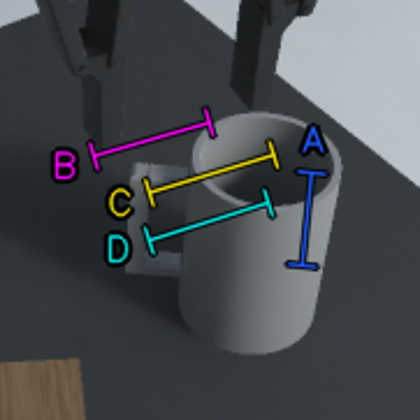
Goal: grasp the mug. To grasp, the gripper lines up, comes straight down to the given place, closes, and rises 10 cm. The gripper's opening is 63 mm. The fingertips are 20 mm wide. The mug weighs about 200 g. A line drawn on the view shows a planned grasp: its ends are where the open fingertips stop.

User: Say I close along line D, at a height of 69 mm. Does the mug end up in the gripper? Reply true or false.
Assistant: true
